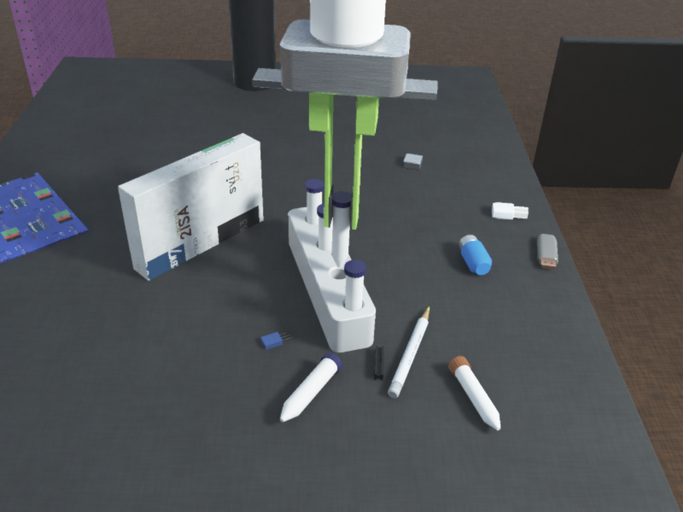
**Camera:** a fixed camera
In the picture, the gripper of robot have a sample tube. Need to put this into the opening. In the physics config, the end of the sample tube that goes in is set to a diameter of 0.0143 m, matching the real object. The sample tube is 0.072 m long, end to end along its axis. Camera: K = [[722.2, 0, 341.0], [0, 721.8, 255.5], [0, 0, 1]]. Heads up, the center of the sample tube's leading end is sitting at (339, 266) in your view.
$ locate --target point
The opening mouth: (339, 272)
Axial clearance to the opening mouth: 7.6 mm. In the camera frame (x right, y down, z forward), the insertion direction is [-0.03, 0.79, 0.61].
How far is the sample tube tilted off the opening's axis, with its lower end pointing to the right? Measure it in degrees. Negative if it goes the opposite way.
-1
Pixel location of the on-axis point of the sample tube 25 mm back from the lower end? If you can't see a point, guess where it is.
(340, 243)
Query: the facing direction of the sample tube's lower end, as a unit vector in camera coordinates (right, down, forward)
[-0.04, 0.79, 0.61]
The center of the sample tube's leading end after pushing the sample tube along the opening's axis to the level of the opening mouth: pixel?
(338, 273)
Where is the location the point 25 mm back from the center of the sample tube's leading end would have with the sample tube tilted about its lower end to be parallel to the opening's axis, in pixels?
(339, 243)
